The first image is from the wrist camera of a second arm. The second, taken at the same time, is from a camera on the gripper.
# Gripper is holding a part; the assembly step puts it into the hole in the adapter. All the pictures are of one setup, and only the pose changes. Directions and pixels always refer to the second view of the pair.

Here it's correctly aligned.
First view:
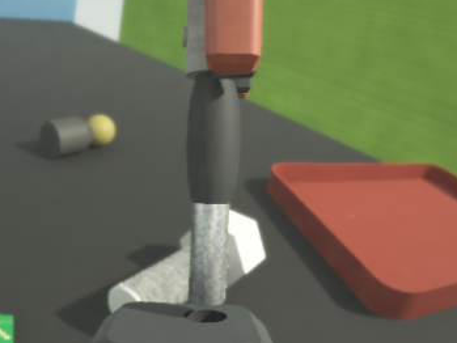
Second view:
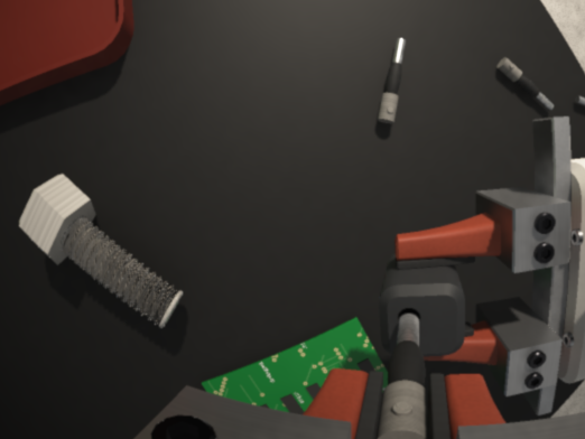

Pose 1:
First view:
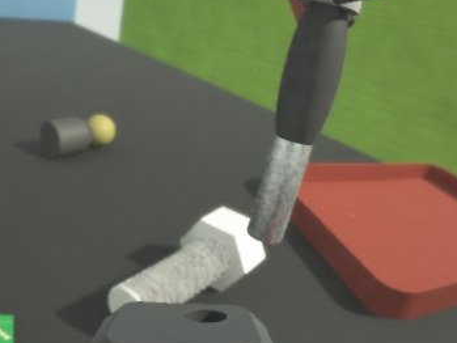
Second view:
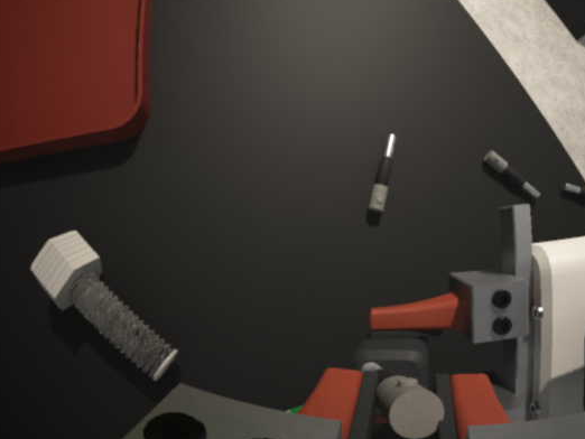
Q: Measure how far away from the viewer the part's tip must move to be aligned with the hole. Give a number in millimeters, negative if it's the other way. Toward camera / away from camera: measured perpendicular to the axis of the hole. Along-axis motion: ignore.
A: 6.7
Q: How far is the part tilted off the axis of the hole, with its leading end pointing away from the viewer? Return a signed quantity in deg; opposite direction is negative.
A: 17

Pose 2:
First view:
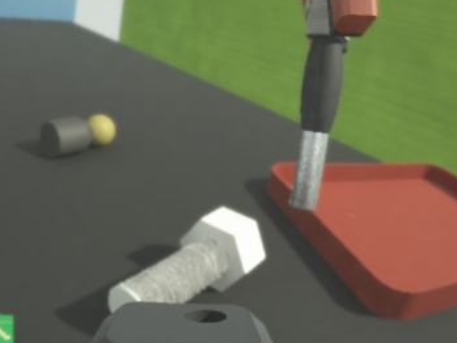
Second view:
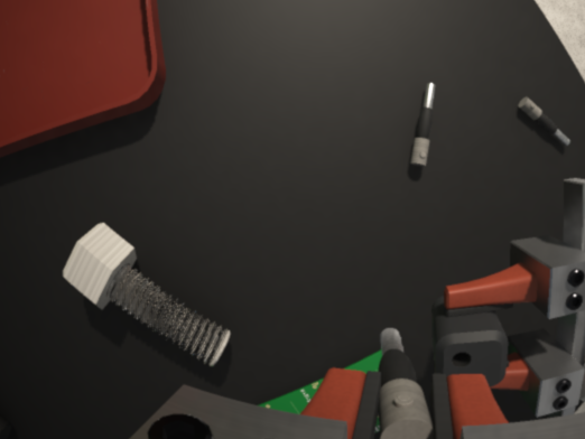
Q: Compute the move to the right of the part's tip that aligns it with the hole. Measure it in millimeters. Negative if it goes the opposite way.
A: 18.7
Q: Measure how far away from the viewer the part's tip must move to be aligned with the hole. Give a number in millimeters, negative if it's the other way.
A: 17.8
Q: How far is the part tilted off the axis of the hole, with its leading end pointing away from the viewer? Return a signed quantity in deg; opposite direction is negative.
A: 7

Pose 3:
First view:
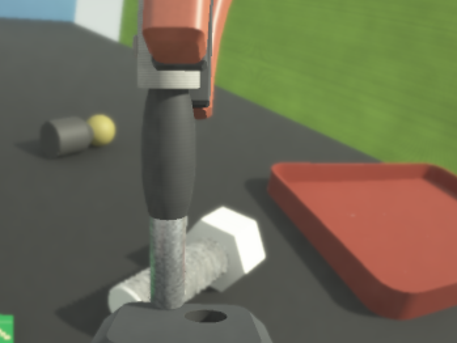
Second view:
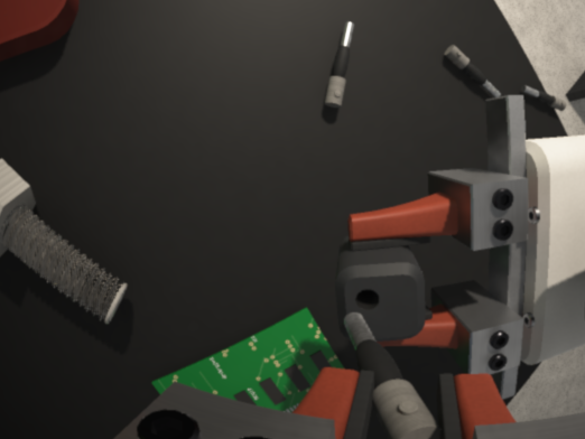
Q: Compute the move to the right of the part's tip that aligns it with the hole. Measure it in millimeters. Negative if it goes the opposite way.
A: 3.6
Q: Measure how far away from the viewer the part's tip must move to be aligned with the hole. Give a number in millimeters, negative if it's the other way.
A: -5.3
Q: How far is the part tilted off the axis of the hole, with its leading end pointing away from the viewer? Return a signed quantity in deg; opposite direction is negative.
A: -1
